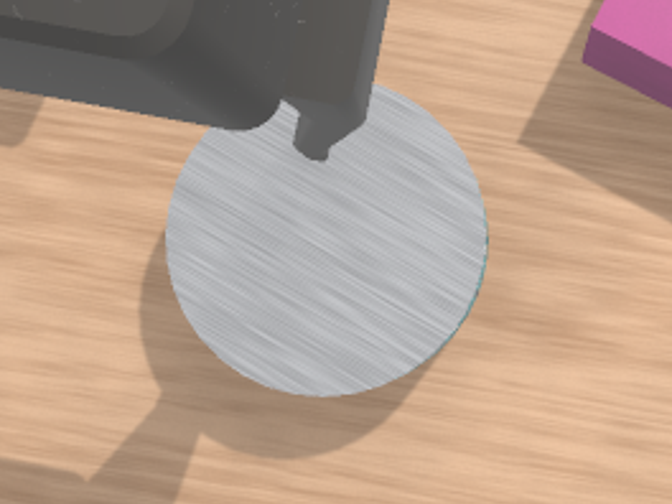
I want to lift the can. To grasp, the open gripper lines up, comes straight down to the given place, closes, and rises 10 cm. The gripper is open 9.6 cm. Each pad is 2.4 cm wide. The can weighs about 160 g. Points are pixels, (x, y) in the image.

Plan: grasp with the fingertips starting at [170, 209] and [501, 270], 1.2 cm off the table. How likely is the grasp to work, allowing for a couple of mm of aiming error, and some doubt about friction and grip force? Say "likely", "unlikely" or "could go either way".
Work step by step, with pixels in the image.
Way in: clear.
The fingers overlap it by 2.3 cm from their tips.
Width at the pads: 8.4 cm
Once gripped, the pads press on it head-on.
Weight: about 160 g
Center of mass: [335, 238], 0.0 cm horizontally from the middle of where it's gripped
The pads can hold that.
Answer: likely
